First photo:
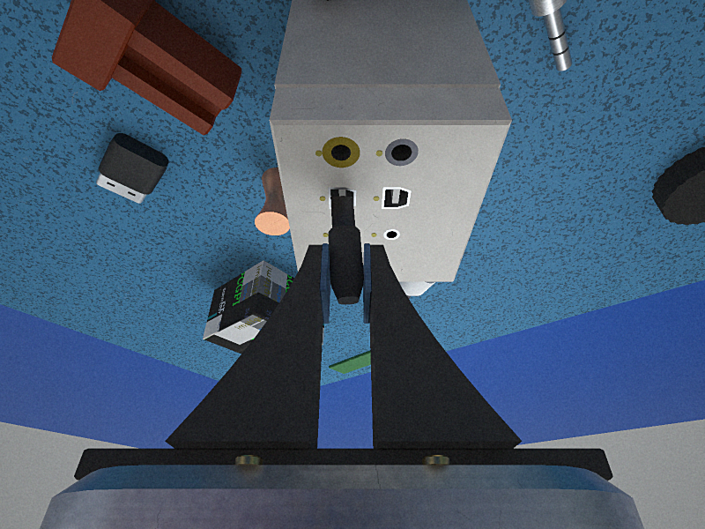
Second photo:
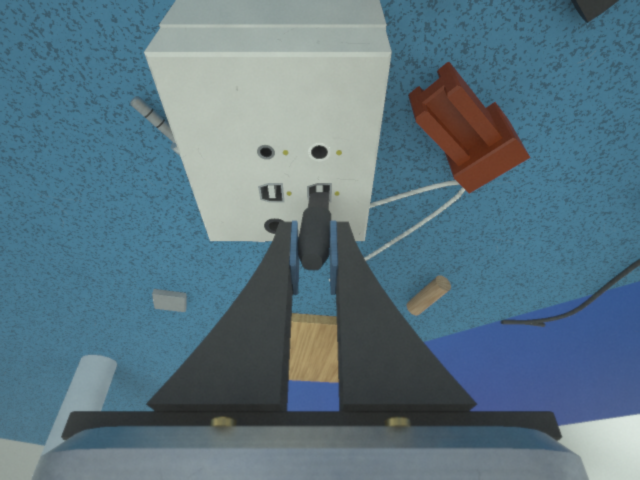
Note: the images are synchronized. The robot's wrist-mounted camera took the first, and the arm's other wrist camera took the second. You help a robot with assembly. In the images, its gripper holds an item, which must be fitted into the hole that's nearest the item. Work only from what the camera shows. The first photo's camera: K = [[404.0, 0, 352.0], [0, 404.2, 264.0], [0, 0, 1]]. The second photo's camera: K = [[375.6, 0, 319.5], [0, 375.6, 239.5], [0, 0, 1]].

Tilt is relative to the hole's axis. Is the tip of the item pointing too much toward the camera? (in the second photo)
No
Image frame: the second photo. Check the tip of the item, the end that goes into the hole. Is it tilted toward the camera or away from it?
Away from it
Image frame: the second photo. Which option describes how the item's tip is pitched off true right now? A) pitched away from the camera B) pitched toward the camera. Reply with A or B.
A
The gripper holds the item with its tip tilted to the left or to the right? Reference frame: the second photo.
The tip is tilted to the right.
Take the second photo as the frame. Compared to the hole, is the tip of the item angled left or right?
Right.
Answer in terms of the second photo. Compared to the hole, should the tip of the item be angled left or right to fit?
Left.
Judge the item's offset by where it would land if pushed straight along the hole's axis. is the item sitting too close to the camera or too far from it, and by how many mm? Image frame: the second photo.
too far from the camera, 1 mm
